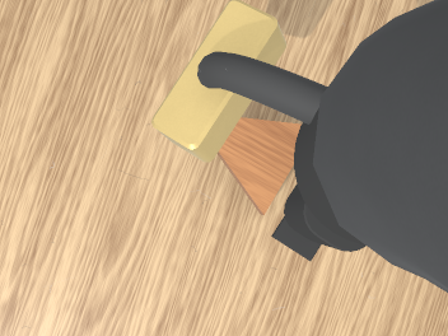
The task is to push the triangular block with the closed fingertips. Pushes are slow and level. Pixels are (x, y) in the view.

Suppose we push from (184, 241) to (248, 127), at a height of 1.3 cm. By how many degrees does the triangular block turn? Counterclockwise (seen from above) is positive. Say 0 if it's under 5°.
-38
